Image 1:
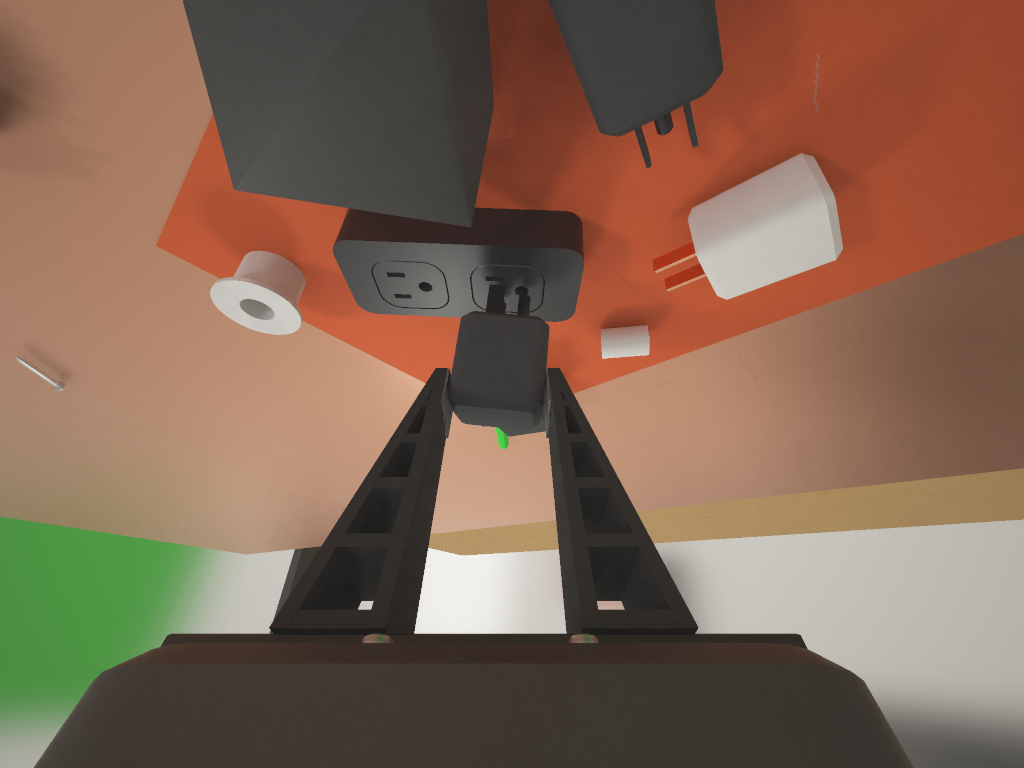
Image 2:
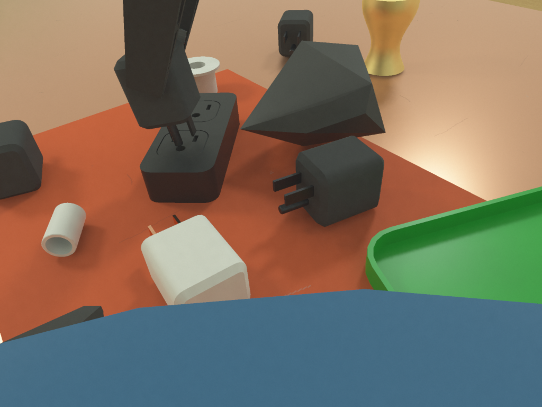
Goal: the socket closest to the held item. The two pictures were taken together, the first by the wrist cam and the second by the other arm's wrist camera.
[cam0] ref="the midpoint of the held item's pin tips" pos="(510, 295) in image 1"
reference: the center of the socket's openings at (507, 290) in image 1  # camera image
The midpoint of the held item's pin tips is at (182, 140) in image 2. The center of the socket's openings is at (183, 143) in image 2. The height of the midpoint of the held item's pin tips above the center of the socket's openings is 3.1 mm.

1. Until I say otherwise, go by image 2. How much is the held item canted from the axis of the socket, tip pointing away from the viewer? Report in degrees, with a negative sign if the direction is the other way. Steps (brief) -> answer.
Tip at (182, 140)
20 mm back along its center line: (169, 108)
If it were straight, that would be at (175, 108)
The difference has a component of 1.7 px away from the viewer
At about 0.8 px/mm, that's 1.7 / 0.8 = 2.1 mm
Its rear end leans asin(2.1 / 20) = 6° that way, so its tip points toward the viewer
Final answer: -6

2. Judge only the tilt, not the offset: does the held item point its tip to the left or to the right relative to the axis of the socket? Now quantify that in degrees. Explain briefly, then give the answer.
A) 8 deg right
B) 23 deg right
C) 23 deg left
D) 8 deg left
Tip at (182, 140)
20 mm back along its center line: (169, 108)
If it were straight, that would be at (175, 108)
The difference has a component of 5.0 px to the left
At about 1.83 px/mm, that's 5.0 / 1.83 = 2.7 mm
Its rear end leans asin(2.7 / 20) = 8° that way, so its tip points to the right
Final answer: A

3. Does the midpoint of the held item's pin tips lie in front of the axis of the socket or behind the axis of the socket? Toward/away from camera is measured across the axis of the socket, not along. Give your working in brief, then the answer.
Image 2: tip at (182, 140), socket at (183, 143)
Image 1: tip at (510, 295), socket at (507, 290)
Let g be the gap along the axis, d the offset away from image 2's camera, and s the offset to the right in image 2
s ≈ -0.1 mm
In image 2 it looks 1.8 mm out along the axis: 0.87 g + 0.5 d = 1.8
In image 1 it looks 1.5 mm across the axis (right is positive): -0.91 d - 0.42 s = 1.5
Solving: g = 3.0 mm, d = -1.6 mm
Final answer: in front

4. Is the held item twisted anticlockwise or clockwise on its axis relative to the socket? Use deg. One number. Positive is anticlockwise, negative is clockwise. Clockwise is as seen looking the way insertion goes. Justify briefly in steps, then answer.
Across its tip, its midline runs from (171, 141) to (193, 138)
Matched to the socket, that would run from (171, 141) to (193, 138)
So it's rolled about 0°
Final answer: 0

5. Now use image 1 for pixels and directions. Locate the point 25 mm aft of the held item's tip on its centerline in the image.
(503, 349)

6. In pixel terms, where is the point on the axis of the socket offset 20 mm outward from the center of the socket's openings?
(504, 328)

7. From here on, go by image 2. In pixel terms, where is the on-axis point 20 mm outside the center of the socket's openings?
(176, 112)

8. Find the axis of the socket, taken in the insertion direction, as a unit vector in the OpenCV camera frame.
[0.06, 0.76, 0.64]

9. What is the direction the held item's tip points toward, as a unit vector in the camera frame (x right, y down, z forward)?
[0.22, 0.79, 0.58]

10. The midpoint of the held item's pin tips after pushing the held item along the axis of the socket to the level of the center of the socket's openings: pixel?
(183, 144)

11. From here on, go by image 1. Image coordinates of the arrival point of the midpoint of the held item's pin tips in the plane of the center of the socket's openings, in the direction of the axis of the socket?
(511, 289)

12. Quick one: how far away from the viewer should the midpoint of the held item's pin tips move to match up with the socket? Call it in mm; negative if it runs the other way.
0.6
